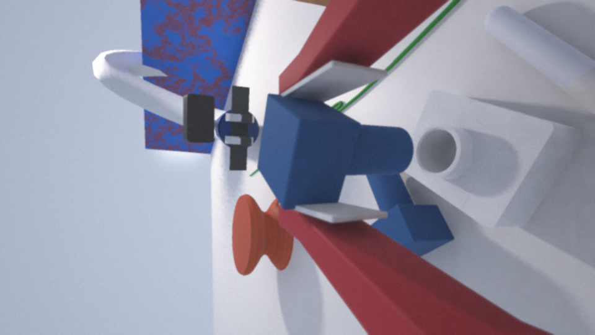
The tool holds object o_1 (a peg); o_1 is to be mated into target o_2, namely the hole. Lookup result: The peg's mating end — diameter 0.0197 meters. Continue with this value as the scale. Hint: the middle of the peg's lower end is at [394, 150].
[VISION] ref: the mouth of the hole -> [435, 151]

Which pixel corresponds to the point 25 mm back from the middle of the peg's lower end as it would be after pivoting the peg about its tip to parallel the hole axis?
[344, 144]

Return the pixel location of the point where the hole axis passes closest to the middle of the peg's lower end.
[393, 145]

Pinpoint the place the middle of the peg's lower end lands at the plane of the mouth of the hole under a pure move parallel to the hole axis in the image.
[437, 155]

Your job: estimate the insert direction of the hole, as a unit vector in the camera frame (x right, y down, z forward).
[0.91, 0.06, 0.42]

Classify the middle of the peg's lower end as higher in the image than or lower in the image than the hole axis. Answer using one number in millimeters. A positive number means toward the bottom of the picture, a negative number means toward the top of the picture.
1.9

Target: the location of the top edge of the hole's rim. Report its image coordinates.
[438, 129]

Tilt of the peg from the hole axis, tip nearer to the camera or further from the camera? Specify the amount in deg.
1 degree further

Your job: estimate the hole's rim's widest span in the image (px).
44

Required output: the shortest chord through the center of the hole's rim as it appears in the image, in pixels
37

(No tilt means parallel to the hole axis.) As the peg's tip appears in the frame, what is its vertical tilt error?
Tip tilted up

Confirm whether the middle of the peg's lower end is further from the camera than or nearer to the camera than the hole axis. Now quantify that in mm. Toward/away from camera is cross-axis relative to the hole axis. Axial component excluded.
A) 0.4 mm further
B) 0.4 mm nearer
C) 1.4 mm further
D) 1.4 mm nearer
D

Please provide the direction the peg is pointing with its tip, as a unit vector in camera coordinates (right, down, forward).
[0.90, -0.01, 0.43]

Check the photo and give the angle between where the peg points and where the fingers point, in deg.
89
